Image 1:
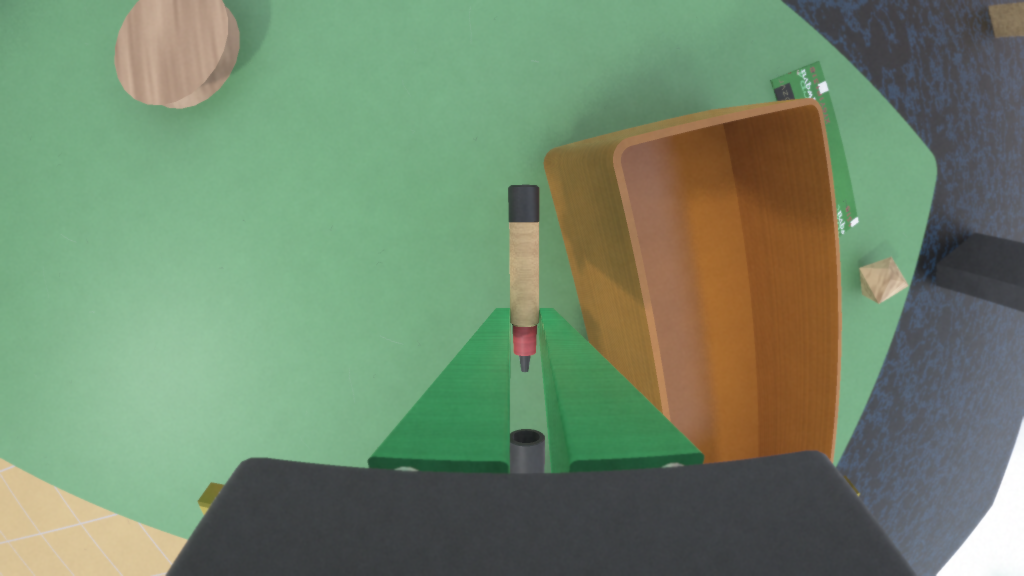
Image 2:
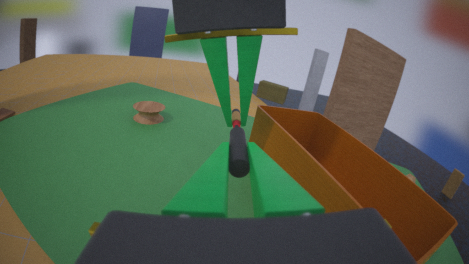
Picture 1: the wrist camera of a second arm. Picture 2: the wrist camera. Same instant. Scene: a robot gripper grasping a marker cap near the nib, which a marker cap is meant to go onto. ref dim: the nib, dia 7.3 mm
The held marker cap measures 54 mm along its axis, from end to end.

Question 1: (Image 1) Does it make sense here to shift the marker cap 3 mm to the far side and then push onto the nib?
Yes. It's already straight, so go ahead.
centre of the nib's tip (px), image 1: (524, 371)
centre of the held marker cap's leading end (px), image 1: (526, 436)
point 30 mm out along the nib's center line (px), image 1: (525, 457)
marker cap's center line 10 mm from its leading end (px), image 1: (526, 464)
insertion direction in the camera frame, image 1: [-0.01, -0.99, -0.16]
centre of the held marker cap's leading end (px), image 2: (237, 133)
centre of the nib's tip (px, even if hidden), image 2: (236, 128)
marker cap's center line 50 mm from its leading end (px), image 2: (239, 165)
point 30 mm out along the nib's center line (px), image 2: (237, 142)
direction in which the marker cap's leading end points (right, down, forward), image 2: [-0.01, -0.34, 0.94]
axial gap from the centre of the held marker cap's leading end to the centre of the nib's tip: 21 mm
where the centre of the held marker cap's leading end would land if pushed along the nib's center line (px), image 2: (236, 125)
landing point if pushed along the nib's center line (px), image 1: (526, 374)
